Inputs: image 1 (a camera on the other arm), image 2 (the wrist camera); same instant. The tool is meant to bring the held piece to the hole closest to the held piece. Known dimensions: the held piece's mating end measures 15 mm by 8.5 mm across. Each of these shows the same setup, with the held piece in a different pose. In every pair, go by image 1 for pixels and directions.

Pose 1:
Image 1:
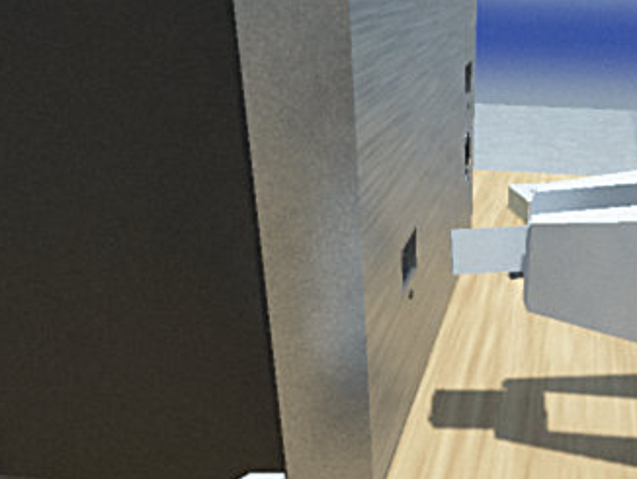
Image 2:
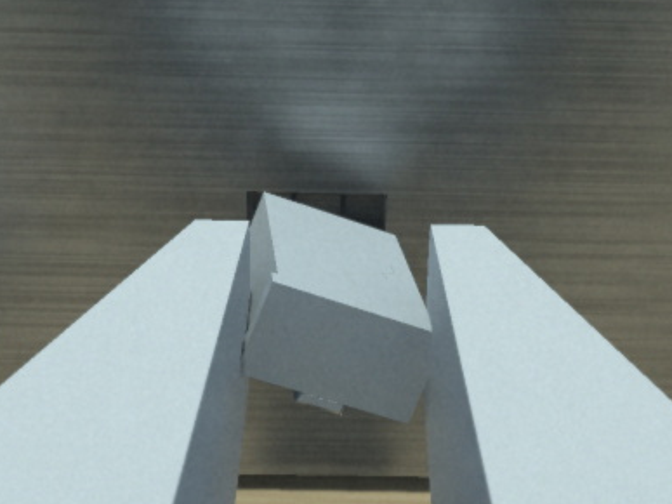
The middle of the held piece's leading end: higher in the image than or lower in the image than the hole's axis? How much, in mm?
Higher, 1.9 mm

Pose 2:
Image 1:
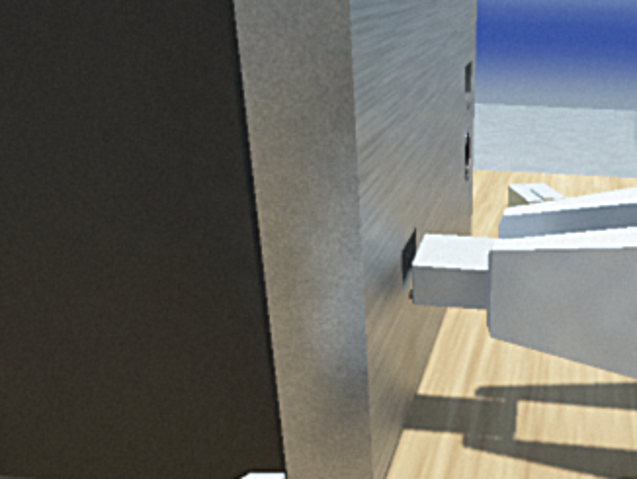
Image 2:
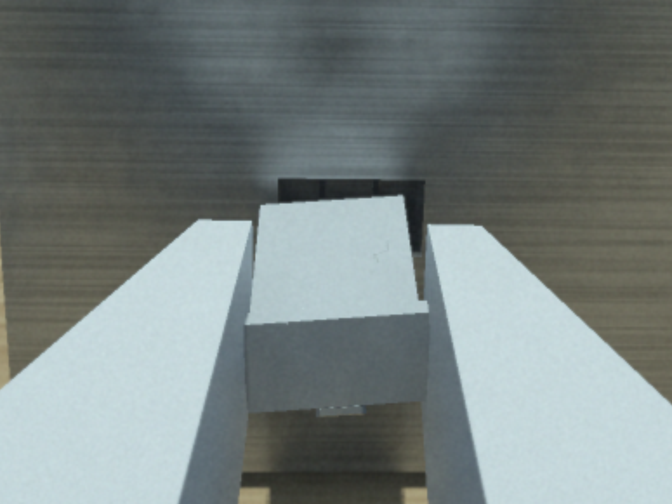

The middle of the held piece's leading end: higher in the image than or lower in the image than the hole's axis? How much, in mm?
Lower, 1.5 mm

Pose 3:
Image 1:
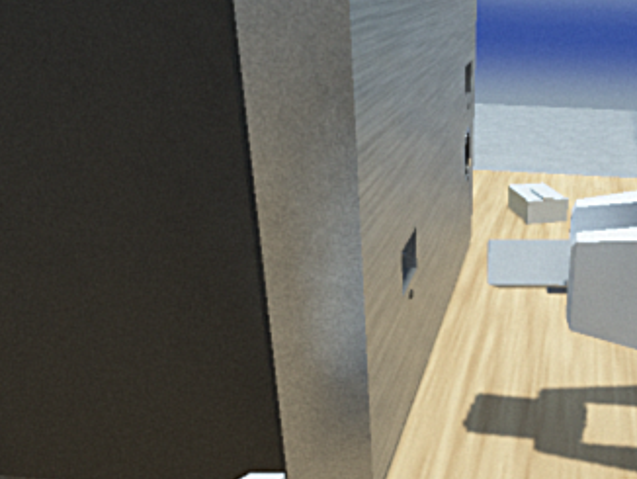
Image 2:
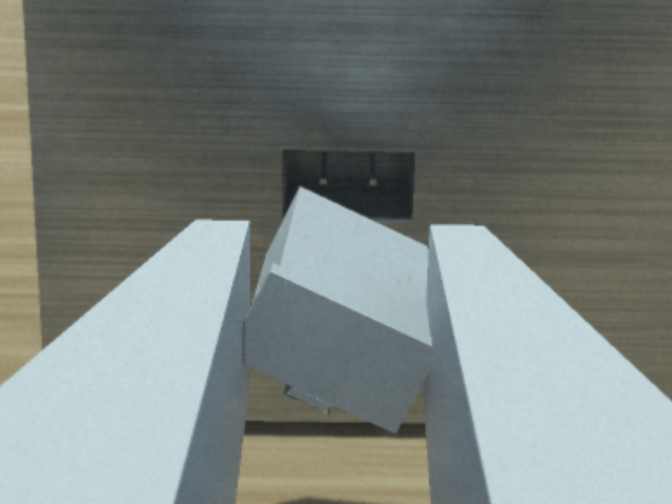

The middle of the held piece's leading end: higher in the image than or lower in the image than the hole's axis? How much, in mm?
Higher, 0.1 mm

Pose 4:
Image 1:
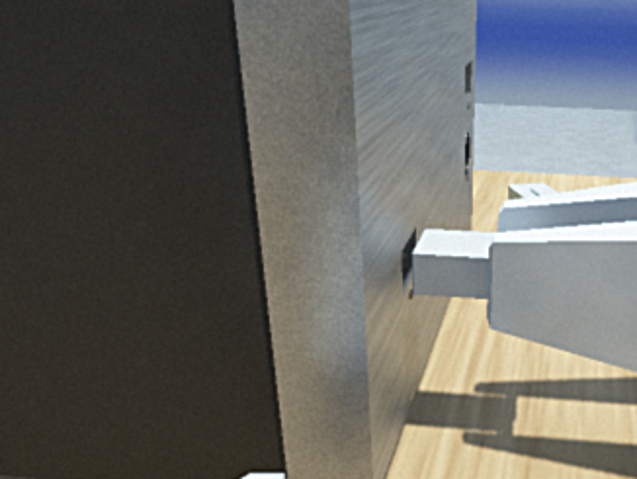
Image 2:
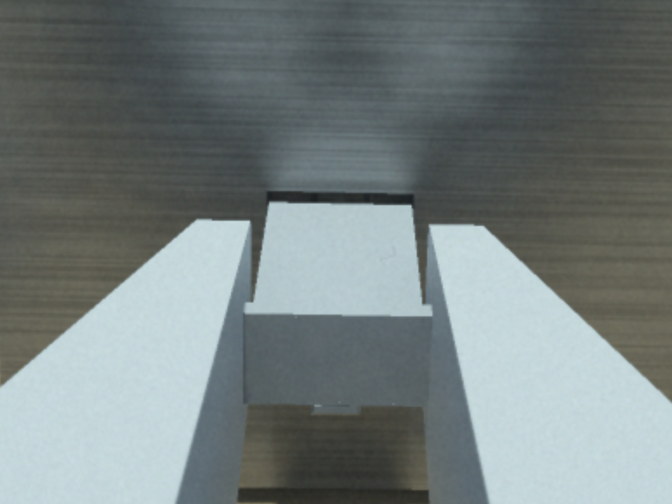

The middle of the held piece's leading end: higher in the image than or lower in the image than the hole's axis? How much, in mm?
0.0 mm

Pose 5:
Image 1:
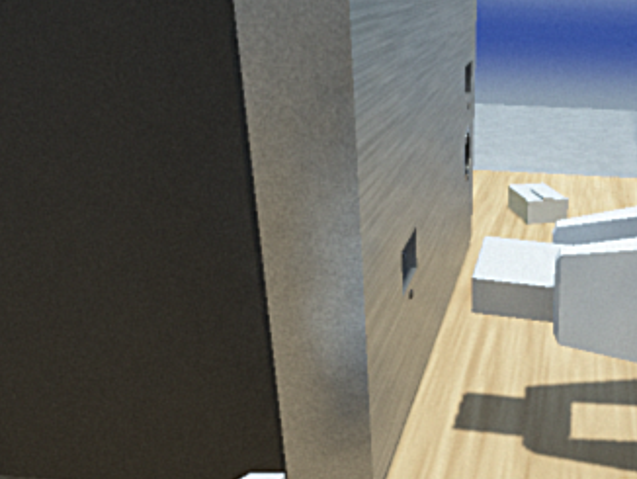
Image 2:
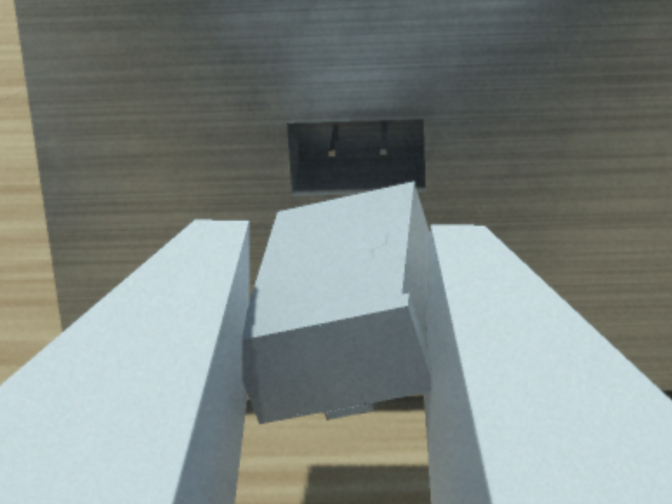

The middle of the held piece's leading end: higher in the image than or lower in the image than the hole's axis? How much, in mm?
Lower, 1.9 mm

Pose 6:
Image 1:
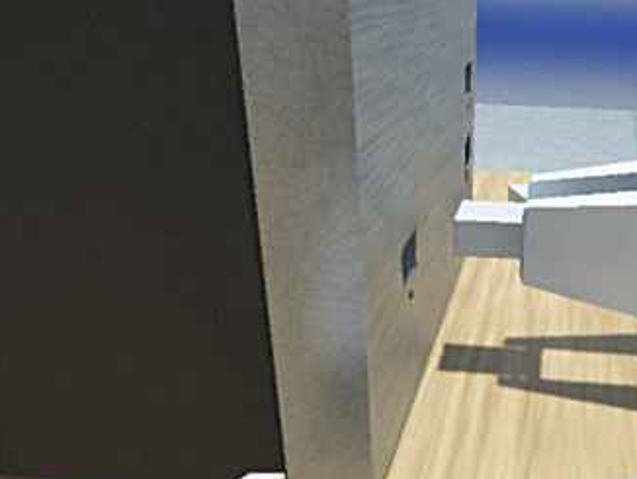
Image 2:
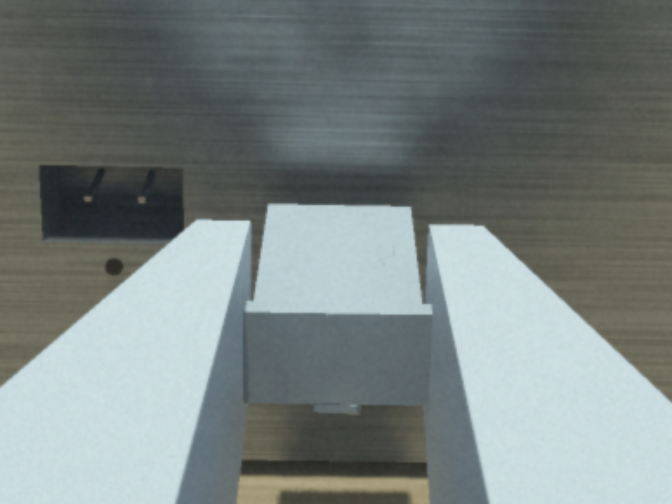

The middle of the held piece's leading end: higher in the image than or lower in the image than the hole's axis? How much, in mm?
Higher, 7.5 mm
